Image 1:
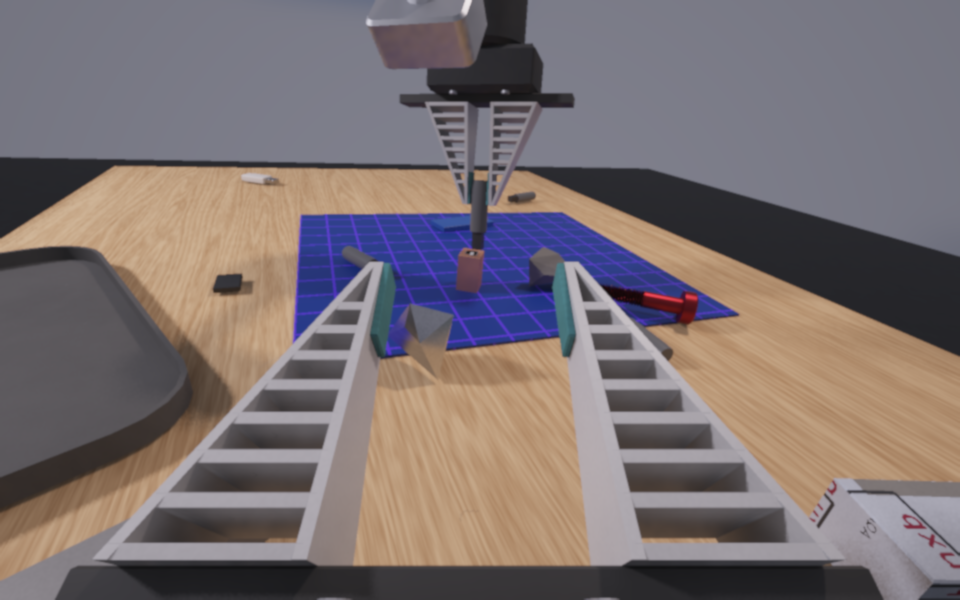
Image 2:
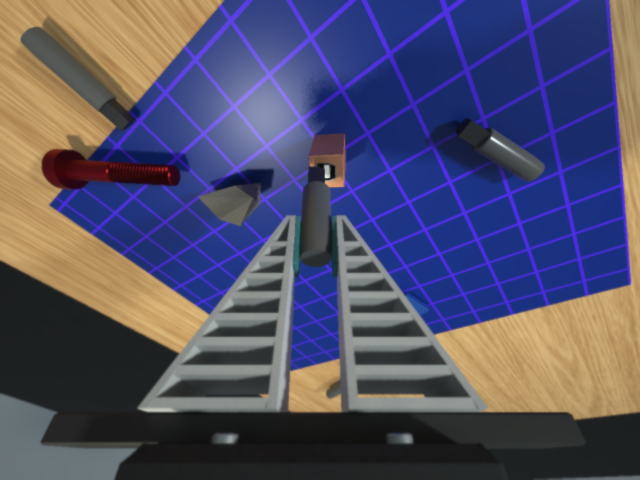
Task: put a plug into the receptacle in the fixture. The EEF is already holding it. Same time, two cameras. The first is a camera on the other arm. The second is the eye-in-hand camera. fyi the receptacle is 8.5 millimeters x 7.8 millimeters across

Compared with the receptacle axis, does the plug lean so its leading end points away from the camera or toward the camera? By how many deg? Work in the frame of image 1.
toward, 12°
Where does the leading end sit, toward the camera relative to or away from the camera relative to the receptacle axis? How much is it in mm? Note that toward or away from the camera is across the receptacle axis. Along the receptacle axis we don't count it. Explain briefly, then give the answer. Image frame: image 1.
Image 1: leading end at [477, 249], receptacle at [471, 252]
Image 2: leading end at [316, 173], receptacle at [326, 172]
Let g be the gap along the axis, d the offset away from image 1's camera, and s the offset to the right in image 1
s ≈ 3.9 mm
In image 1 it looks 2.9 mm out along the axis: 0.94 g + 0.35 d = 2.9
In image 2 it looks 1.2 mm out along the axis: 0.45 g + 0.82 d + 0.35 s = 1.2
Solving: g = 4.0 mm, d = -2.4 mm
Answer: toward, 2.4 mm
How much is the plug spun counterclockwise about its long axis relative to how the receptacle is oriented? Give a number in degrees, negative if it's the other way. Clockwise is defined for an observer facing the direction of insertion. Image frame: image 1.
-6
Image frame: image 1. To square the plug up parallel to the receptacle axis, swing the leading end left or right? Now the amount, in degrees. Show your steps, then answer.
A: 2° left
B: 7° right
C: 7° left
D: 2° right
Leading end at [477, 249]
30 mm back along its center line: [479, 206]
If it were straight, that would be at [481, 207]
The difference has a component of 1.6 px left
At about 1.45 px/mm, that's 1.6 / 1.45 = 1.1 mm
Its rear end leans asin(1.1 / 30) = 2° that way, so its leading end points right
Answer: A
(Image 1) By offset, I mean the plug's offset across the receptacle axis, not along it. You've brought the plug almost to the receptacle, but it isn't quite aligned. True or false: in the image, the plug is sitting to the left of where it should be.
False
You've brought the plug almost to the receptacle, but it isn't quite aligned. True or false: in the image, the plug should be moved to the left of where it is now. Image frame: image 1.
True
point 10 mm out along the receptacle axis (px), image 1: [472, 239]
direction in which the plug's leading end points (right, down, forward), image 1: [-0.05, 0.97, 0.25]
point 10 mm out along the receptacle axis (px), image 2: [325, 182]
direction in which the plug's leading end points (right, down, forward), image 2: [0.00, -0.78, 0.63]
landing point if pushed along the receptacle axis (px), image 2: [317, 169]
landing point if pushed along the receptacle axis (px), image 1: [476, 254]
